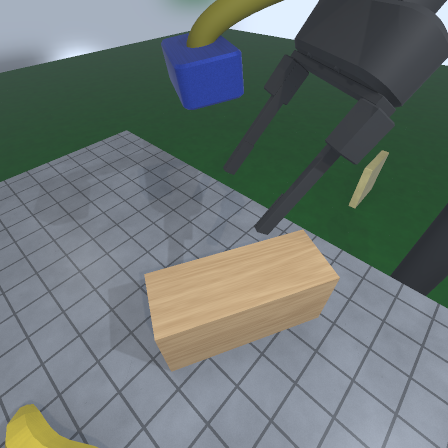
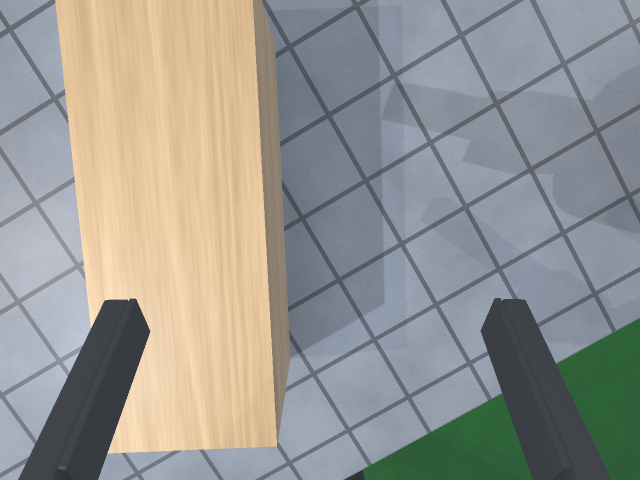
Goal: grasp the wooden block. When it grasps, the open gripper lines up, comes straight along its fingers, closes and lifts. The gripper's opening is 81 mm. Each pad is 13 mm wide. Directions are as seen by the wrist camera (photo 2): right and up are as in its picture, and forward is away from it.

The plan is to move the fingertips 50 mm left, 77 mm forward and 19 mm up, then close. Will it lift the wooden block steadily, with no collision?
Yes.

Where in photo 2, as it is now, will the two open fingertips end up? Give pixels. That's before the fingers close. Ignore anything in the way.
[101, 236] and [295, 236]

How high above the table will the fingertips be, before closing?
53 mm

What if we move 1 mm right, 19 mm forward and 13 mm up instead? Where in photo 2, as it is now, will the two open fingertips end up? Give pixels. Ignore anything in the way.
[177, 257] and [465, 257]

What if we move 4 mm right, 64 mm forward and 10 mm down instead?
[223, 312] and [432, 311]
